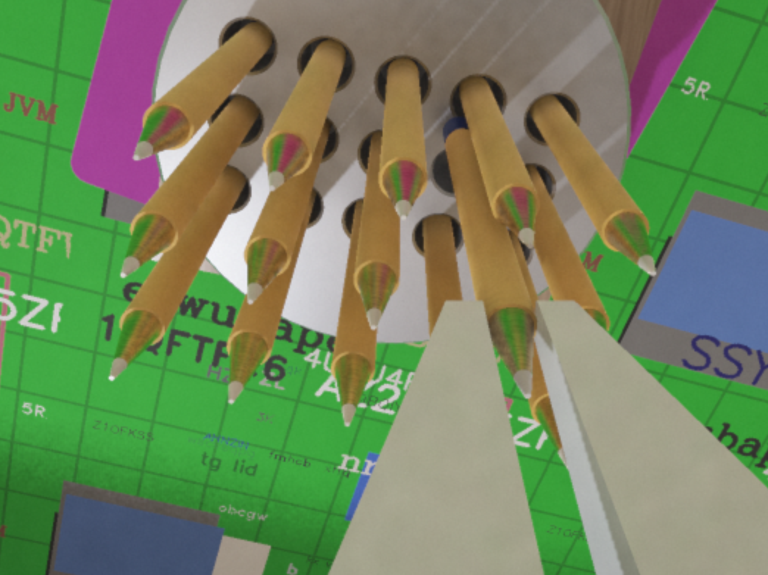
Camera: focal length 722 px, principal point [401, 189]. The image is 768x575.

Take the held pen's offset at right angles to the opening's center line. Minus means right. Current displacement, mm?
-3 mm
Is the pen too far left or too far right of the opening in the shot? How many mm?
Right, 3 mm
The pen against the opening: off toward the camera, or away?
toward the camera
